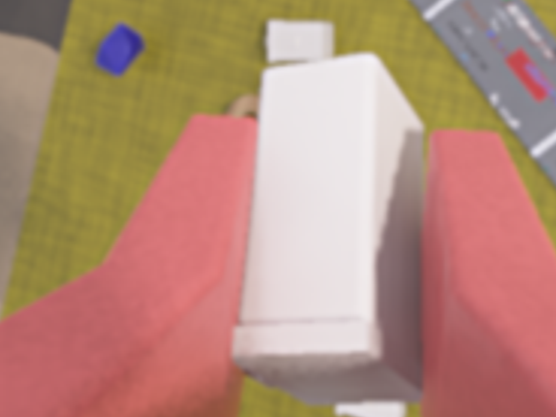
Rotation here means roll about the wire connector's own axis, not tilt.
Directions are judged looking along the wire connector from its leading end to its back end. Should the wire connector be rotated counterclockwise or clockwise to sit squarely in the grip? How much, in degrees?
counterclockwise, 22°
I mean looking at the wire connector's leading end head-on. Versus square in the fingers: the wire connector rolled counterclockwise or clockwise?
clockwise
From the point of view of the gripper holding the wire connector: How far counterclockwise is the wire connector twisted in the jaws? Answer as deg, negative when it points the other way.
+22
